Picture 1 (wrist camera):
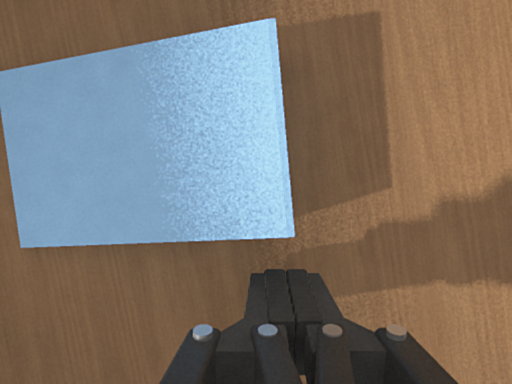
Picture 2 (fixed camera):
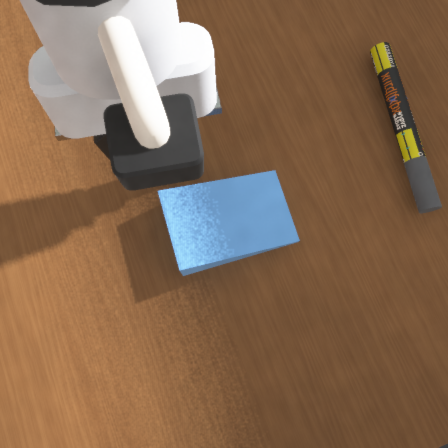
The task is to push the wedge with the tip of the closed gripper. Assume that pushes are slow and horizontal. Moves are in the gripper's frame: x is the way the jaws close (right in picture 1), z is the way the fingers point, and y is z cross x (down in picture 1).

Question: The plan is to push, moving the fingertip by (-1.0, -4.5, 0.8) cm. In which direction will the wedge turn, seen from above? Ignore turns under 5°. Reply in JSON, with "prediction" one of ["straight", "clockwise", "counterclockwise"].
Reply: {"prediction": "counterclockwise"}

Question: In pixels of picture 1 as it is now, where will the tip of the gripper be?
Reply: (254, 152)

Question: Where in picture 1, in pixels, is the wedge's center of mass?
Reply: (176, 144)

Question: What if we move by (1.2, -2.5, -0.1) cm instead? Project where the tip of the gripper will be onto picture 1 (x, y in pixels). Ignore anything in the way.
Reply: (325, 222)

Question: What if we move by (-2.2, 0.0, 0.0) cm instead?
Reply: (218, 292)
